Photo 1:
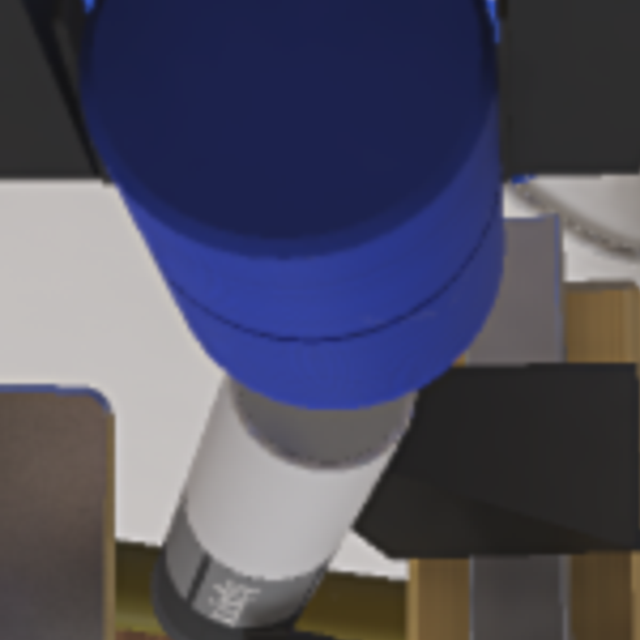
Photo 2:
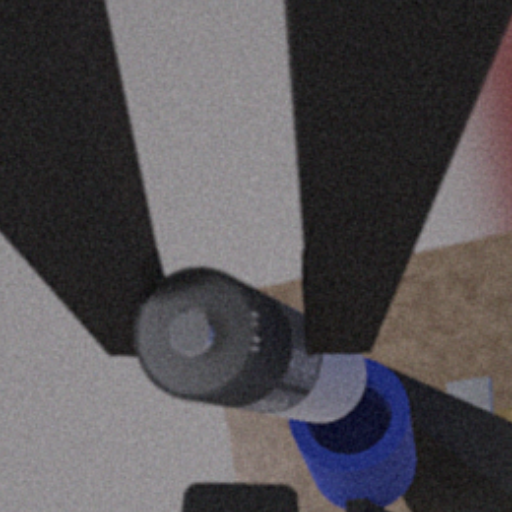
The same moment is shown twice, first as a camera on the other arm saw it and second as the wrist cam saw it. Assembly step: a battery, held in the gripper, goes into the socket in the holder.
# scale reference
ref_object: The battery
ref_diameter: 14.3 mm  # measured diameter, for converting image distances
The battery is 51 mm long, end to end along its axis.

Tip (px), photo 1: [323, 381]
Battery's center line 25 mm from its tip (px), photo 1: [269, 498]
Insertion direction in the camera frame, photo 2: [0.10, 0.29, 0.95]
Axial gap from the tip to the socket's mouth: 27 mm

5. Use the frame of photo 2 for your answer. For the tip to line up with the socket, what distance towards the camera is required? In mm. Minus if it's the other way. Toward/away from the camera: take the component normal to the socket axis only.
-3

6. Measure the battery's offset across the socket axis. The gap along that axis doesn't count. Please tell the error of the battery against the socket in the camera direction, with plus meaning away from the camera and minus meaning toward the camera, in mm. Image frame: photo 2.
-3 mm

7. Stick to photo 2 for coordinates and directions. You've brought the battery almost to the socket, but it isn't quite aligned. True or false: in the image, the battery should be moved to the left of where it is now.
False
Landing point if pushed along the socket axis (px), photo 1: [286, 271]
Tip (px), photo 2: [320, 375]
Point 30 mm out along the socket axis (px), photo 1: [370, 372]
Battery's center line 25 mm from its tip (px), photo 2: [269, 358]
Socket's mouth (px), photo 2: [348, 412]
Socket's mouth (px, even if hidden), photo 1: [337, 248]

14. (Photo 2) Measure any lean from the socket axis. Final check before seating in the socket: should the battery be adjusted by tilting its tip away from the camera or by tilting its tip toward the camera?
It should be adjusted by tilting its tip 13° toward the camera.
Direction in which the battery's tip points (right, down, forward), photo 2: [0.23, 0.02, 0.97]

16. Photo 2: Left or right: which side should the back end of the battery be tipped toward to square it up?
Right

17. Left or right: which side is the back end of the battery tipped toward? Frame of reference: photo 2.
Left
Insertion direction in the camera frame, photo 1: [0.01, -0.28, -0.96]
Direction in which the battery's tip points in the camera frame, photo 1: [0.27, -0.41, -0.87]
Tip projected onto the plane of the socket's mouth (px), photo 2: [339, 430]
